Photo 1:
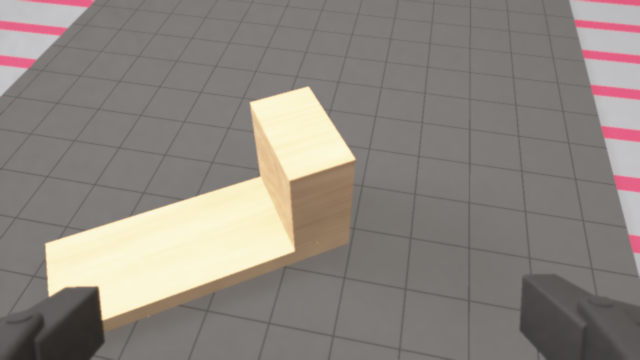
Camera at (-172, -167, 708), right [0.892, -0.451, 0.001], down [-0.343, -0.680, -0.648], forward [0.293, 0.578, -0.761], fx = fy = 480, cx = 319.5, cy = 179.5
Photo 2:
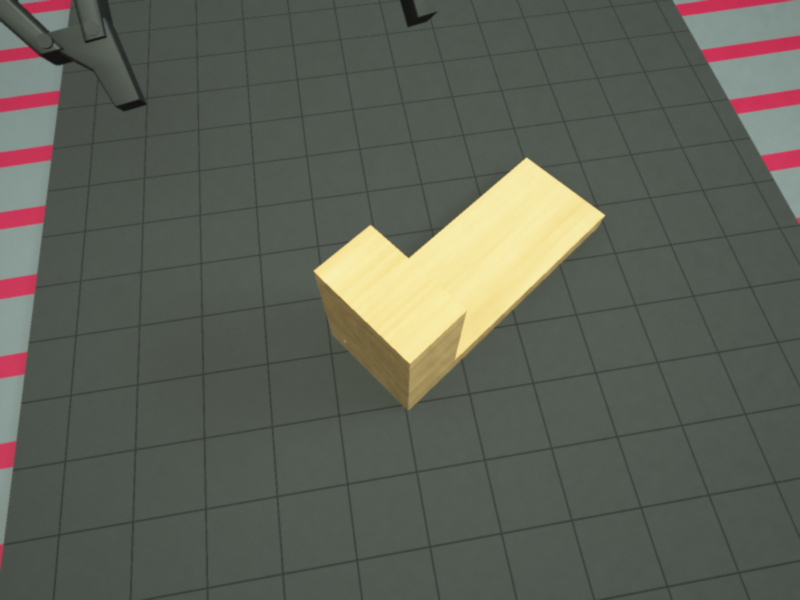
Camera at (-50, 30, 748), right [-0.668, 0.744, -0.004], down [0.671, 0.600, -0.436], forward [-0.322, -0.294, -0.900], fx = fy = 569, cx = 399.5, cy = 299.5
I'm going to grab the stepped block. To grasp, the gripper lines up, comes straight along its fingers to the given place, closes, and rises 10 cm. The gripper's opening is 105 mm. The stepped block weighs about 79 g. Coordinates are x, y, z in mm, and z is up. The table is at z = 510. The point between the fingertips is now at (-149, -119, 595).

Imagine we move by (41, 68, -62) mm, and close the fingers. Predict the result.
It's held firmly, and lifts cleanly.

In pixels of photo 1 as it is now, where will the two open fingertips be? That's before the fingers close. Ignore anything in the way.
(214, 209) and (444, 204)

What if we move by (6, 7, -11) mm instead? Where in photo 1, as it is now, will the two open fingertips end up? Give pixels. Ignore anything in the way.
(134, 300) and (507, 290)

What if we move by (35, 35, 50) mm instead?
(156, 31) and (602, 24)
